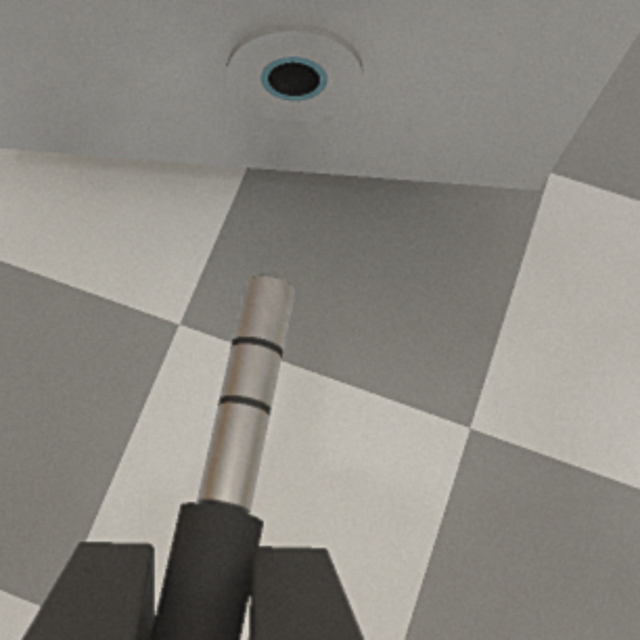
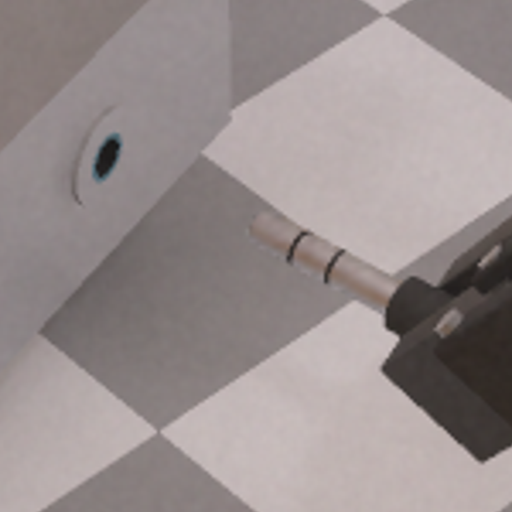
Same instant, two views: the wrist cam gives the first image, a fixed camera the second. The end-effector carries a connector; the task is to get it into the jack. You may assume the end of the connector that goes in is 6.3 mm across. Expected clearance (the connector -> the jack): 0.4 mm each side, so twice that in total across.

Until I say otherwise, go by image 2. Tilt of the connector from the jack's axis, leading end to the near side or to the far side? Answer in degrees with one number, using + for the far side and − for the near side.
4
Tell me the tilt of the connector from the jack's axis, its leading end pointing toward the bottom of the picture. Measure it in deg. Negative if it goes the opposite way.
-5
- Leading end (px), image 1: (271, 281)
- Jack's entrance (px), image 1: (294, 79)
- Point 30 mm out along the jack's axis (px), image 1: (277, 280)
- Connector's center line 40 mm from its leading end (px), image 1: (203, 601)
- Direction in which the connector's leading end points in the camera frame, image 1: [0.21, -0.93, 0.29]
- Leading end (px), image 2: (256, 224)
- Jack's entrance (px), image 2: (107, 157)
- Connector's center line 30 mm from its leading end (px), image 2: (402, 303)
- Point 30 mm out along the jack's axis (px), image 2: (257, 221)
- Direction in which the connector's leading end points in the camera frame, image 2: [-0.77, -0.46, 0.44]
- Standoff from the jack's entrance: 30 mm
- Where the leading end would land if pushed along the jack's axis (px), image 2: (104, 160)
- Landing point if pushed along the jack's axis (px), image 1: (287, 78)
